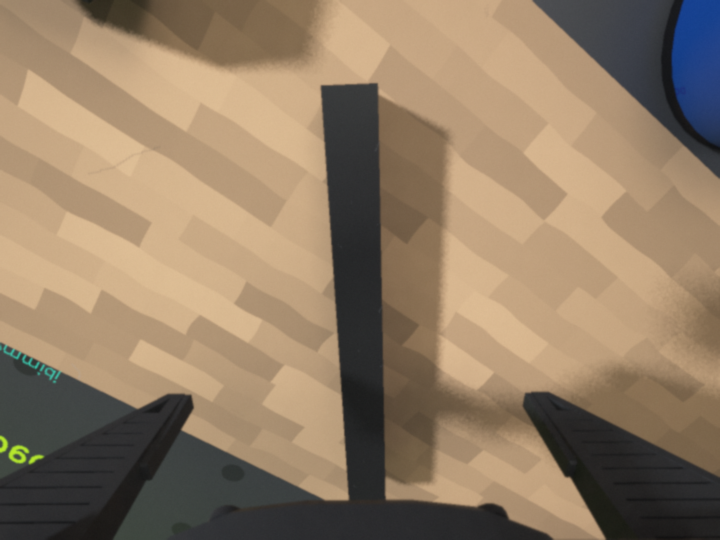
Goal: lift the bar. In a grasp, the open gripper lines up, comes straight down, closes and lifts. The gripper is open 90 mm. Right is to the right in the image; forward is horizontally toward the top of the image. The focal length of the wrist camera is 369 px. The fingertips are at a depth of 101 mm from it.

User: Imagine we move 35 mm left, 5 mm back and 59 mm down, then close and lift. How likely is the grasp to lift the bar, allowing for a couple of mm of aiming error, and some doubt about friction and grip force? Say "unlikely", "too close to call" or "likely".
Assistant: too close to call
